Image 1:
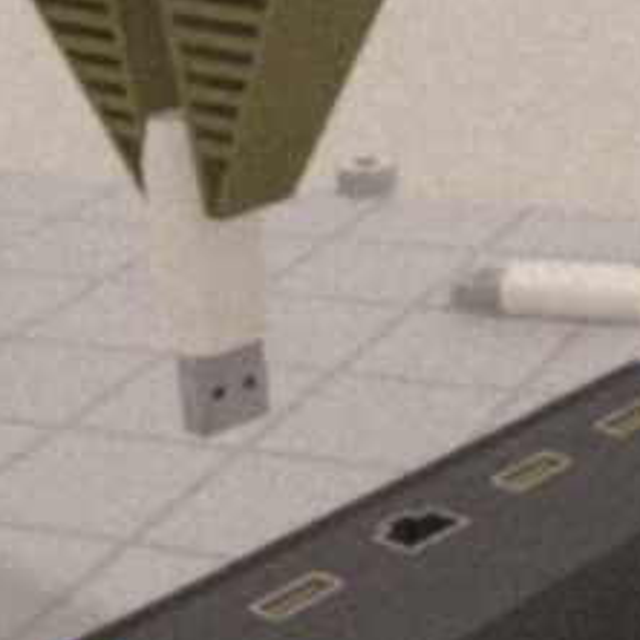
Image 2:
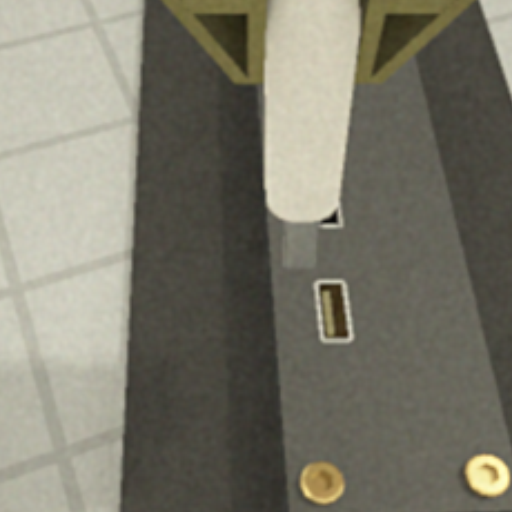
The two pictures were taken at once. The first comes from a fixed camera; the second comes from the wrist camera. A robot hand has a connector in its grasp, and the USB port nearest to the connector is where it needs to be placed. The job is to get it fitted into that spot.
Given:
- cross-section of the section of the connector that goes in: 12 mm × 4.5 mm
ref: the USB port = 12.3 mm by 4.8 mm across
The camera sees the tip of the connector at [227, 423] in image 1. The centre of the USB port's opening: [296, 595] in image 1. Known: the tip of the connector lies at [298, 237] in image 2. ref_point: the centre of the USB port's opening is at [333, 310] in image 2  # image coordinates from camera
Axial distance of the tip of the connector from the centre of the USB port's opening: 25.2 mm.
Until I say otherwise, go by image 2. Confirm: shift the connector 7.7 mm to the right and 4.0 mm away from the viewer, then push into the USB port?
Not yet. Swing the connector's back end 2° to the right, pivoting on its tip. Roll it 2° anticlockwise, as seen from its back end. Then make that move, and slide it straight in.
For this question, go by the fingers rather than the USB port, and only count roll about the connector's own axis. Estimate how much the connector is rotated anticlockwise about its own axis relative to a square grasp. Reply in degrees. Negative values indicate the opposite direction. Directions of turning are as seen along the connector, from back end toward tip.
0
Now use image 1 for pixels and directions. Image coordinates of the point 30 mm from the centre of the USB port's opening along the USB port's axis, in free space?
[277, 399]
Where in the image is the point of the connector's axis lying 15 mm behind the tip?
[217, 319]
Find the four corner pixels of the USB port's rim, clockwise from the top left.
[253, 607], [316, 574], [339, 584], [276, 617]
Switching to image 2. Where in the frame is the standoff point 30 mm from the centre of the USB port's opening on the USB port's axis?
[356, 203]
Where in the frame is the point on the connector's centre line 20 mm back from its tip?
[303, 134]
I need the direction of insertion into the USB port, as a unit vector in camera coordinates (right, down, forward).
[0.00, 0.49, 0.87]
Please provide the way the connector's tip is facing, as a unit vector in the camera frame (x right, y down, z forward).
[0.03, 0.52, 0.85]
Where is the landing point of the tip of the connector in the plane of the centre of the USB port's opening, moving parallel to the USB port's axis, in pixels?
[288, 322]
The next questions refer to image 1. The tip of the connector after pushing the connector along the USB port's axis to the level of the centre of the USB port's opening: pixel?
[245, 584]
